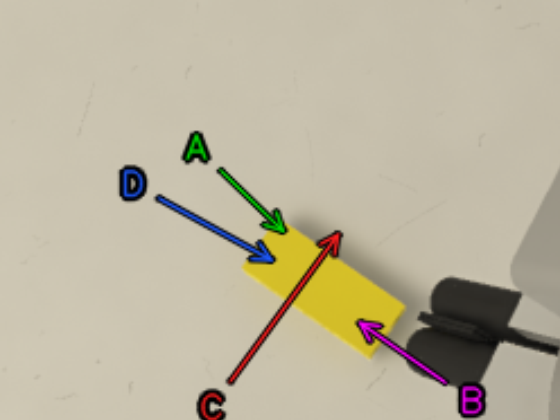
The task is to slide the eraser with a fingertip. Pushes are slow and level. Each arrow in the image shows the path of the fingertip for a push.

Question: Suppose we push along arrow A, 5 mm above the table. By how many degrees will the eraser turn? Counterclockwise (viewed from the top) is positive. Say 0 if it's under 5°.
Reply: 0
